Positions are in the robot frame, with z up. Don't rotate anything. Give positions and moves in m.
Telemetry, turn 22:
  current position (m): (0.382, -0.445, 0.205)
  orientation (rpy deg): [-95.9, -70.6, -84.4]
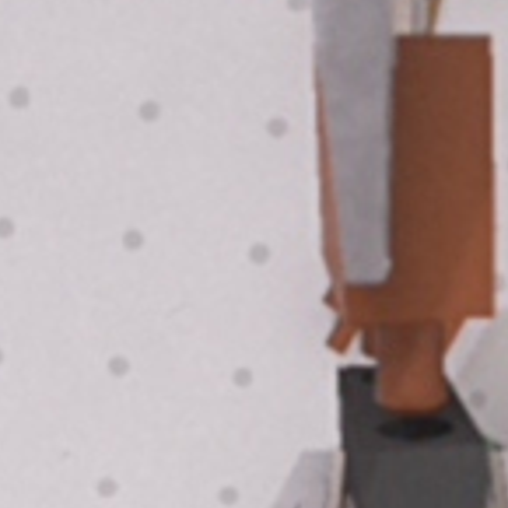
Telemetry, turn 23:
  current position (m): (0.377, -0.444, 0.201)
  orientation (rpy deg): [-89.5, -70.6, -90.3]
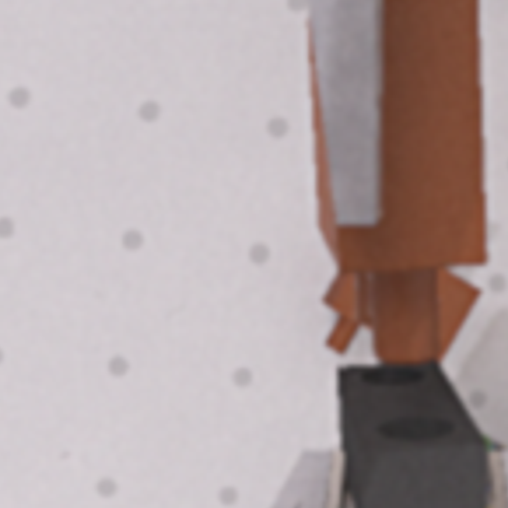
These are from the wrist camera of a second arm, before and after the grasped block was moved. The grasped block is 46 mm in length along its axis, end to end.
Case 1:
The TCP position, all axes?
(0.377, -0.444, 0.201)

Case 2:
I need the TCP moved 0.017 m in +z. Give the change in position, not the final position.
(0.000, 0.000, 0.017)

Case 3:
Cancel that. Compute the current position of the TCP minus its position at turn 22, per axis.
(-0.005, 0.001, -0.004)
